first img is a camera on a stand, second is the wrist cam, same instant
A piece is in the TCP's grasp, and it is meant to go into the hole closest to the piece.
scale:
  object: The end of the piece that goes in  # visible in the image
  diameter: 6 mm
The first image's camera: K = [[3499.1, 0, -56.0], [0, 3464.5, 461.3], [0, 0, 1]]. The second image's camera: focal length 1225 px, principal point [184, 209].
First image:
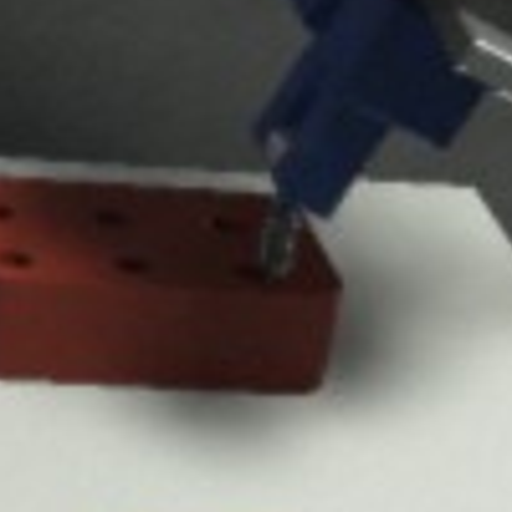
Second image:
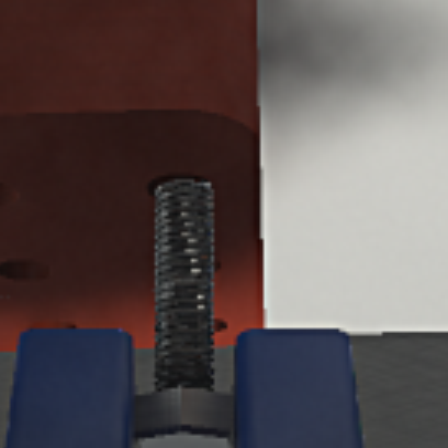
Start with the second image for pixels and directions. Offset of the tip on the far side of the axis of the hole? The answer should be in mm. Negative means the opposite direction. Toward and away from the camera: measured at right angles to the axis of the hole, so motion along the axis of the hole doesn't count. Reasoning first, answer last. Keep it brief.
The second image: tip at [184, 190], hole at [179, 188]
The first image: tip at [274, 265], hole at [250, 272]
Let g be the gap along the axis, d the offset away from the second image's camera, and s the offset to the right in the second image
s ≈ 0.5 mm
In the second image it looks 0.2 mm out along the axis: 0.91 g + 0.43 d = 0.2
In the first image it looks 4.0 mm across the axis (right is positive): -0.97 d + 0.23 s = 4.0
Solving: g = 2.1 mm, d = -4.0 mm
Answer: -4.0
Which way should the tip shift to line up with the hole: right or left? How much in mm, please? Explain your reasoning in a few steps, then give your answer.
Tip at [184, 190], hole at [179, 188]
Gap along the axis ≈ 2.1 mm
Pushed straight in, it lands at [184, 171]
Its miss has a component of 4.7 px right
Scale that way ≈ 9.62 px/mm
Offset = 4.7 / 9.62 = 0.5 mm
Answer: left, 0.5 mm
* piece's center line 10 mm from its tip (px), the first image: [284, 216]
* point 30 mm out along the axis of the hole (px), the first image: [279, 122]
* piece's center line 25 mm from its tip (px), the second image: [184, 434]
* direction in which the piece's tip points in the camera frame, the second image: [0.00, -0.91, 0.41]
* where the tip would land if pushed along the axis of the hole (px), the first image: [272, 275]
